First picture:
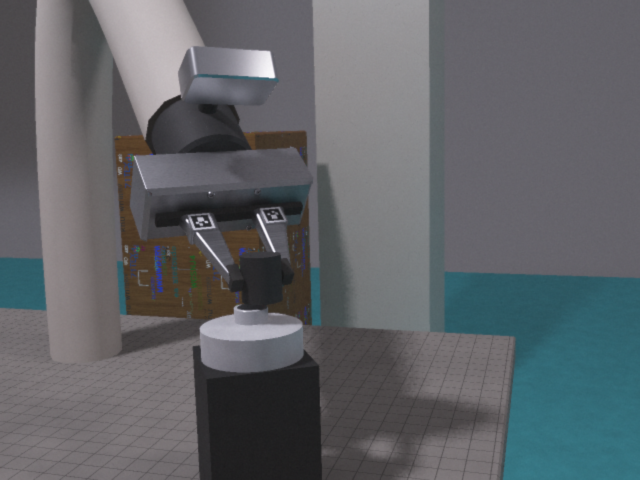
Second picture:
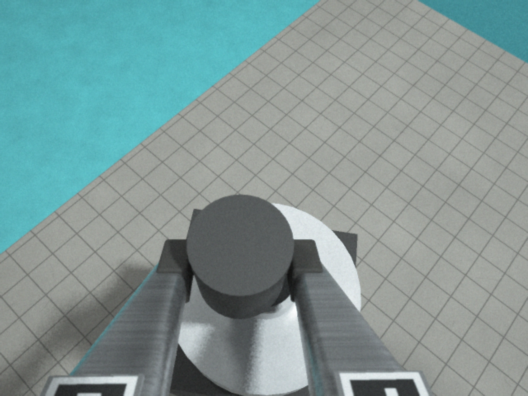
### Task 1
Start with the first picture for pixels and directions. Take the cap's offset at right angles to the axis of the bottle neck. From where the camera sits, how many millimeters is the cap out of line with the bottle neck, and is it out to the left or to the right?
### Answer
8 mm, to the right

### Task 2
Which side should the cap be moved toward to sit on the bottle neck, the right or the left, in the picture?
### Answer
left

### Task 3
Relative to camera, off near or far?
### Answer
Far
